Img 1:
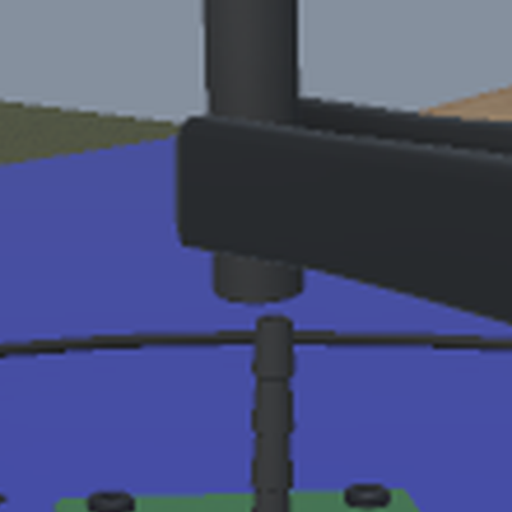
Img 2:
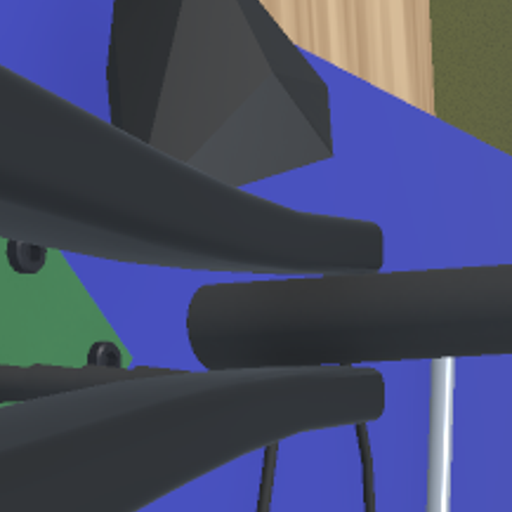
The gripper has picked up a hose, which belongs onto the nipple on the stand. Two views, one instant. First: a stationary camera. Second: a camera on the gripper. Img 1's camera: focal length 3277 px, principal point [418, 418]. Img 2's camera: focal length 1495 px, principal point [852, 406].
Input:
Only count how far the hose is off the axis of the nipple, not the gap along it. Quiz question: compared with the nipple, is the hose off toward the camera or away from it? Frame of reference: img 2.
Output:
Toward it
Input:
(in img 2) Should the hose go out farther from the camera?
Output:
Yes
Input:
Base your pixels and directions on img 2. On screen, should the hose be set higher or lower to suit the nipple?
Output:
lower
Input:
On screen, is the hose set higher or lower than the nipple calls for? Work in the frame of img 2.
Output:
higher
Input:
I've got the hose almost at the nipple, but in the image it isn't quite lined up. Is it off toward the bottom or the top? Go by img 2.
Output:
top
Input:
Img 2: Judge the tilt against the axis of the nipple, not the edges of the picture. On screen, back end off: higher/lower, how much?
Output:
Higher, 4°
